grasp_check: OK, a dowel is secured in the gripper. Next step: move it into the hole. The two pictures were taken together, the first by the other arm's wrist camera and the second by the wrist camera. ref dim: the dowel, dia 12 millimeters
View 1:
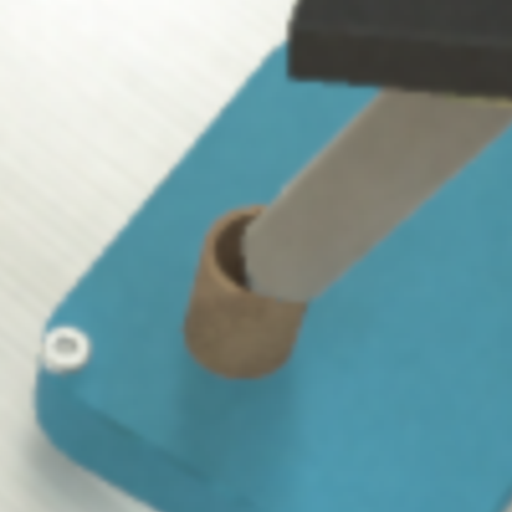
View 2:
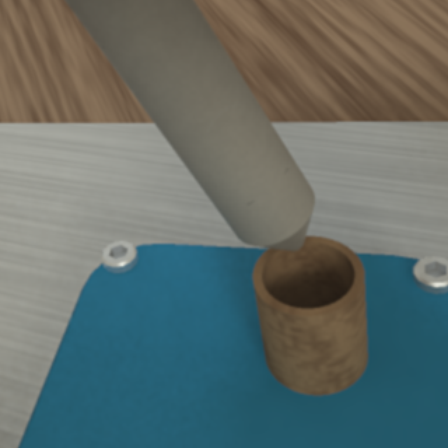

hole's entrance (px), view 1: (263, 253)
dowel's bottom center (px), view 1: (257, 285)
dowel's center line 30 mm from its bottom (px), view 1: (396, 154)
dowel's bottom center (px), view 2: (295, 244)
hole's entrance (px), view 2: (307, 274)
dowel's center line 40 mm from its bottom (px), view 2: (150, 29)
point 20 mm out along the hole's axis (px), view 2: (296, 159)
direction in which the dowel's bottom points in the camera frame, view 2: [0.54, 0.68, 0.51]
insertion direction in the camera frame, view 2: [0.22, 0.78, 0.59]
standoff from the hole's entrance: 0.6 mm
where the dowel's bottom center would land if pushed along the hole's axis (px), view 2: (295, 247)
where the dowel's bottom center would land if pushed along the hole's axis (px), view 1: (256, 288)
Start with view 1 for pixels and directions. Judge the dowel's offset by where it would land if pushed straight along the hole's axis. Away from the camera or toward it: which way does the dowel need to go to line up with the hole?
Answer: away
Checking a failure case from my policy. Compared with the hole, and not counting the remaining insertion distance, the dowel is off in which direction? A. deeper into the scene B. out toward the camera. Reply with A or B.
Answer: B
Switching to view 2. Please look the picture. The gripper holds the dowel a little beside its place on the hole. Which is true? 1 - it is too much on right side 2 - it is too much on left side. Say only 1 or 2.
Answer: 2
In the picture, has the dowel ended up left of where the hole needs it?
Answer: Yes
